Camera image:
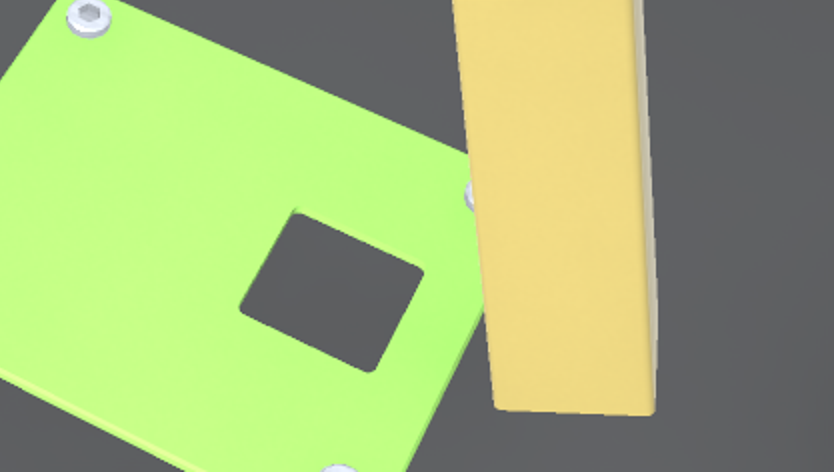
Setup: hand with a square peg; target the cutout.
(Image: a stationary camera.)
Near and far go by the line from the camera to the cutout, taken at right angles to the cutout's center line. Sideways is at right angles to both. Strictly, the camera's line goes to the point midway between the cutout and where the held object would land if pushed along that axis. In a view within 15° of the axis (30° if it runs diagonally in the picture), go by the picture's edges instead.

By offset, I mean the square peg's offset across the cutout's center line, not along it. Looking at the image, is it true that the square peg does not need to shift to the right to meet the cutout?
Yes

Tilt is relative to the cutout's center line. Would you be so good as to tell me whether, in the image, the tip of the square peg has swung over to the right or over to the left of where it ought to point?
It has swung 19° over to the right.

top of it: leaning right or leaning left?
left

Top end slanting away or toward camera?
away

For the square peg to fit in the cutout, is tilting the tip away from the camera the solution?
Yes

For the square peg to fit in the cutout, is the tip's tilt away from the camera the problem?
No

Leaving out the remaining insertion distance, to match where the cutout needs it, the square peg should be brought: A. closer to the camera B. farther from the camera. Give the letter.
B

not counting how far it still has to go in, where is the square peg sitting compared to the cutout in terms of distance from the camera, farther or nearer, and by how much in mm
nearer, 2.2 mm

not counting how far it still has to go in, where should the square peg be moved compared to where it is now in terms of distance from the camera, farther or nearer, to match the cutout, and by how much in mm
farther, 2.2 mm

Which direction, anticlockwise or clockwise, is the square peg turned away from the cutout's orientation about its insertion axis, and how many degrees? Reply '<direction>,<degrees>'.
anticlockwise,16
